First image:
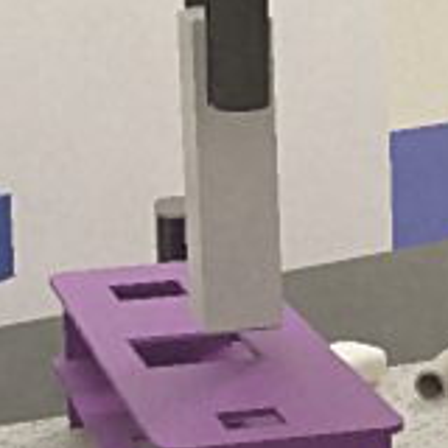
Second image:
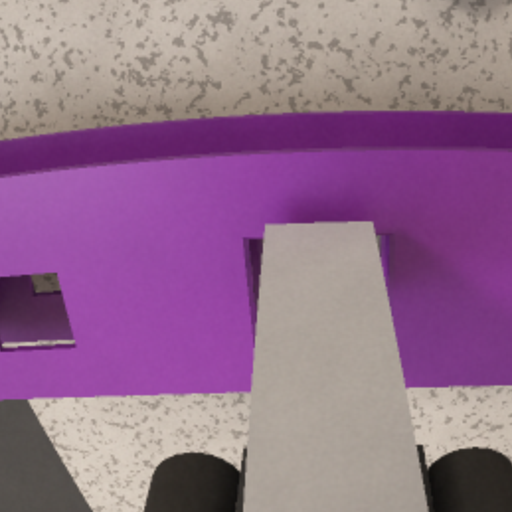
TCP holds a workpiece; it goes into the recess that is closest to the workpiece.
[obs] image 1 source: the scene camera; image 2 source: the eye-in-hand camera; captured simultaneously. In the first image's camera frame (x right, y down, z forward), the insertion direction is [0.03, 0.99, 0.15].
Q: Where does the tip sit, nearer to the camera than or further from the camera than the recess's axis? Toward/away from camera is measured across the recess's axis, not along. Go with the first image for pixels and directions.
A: further
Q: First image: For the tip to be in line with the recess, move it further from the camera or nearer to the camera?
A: nearer
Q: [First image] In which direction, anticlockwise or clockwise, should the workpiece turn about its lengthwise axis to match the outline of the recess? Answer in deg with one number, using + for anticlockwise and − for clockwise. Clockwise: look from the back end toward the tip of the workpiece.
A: 1
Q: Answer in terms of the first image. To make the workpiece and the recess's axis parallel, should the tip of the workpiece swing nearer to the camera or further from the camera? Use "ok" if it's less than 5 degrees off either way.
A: ok
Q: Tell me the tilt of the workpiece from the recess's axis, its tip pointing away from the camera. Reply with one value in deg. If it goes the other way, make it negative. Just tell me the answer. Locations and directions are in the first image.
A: 2
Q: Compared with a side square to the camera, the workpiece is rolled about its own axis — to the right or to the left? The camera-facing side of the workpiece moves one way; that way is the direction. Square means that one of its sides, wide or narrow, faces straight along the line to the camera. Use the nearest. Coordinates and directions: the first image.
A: right
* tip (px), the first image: (236, 322)
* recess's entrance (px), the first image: (194, 347)
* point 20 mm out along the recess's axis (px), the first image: (190, 261)
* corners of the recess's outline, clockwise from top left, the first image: (129, 339), (237, 329), (261, 356), (149, 367)
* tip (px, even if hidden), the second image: (319, 266)
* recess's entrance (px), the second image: (321, 299)
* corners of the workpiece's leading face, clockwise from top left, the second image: (271, 227), (366, 224), (365, 304), (276, 307)
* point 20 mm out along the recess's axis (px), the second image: (321, 363)
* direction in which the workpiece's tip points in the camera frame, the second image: [-0.04, -0.64, 0.76]
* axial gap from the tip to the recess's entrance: 5 mm
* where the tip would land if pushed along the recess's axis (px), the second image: (320, 253)
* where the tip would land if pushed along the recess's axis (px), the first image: (237, 343)
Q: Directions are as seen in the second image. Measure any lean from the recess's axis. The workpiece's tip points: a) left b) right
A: a
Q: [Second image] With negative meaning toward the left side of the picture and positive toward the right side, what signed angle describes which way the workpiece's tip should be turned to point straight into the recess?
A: +2°
